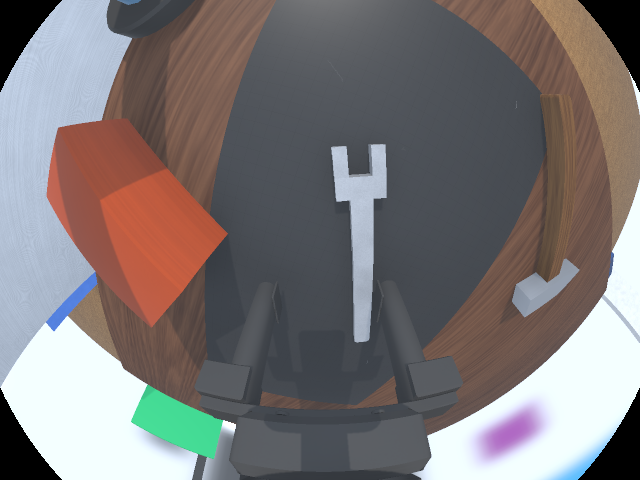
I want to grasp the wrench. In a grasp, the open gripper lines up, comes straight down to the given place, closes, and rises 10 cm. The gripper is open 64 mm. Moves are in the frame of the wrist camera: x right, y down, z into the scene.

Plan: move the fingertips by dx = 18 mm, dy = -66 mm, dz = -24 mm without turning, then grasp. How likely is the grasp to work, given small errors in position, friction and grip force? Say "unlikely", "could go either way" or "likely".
likely

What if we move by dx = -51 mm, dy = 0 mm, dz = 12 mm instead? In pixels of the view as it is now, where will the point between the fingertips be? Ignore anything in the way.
(257, 289)

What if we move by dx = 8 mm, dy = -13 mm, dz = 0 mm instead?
(339, 275)

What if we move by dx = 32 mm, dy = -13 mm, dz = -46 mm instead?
(398, 290)

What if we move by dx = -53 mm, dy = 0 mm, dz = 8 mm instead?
(254, 290)
